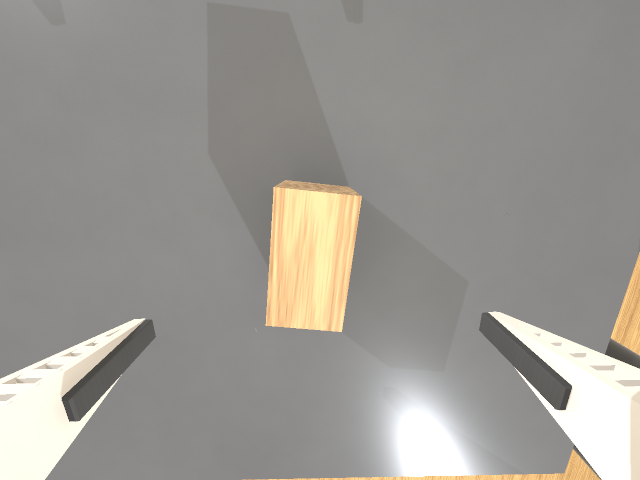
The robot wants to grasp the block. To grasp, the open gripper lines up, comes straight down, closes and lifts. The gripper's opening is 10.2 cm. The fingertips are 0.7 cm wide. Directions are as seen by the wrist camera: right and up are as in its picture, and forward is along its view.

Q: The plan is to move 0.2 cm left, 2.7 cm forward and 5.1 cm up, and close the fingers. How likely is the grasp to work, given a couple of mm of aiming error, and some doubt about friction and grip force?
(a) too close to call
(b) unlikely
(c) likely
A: a

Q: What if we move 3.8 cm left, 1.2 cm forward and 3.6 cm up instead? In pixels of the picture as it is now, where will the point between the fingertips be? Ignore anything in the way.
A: (213, 214)

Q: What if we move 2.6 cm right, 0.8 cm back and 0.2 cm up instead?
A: (409, 326)
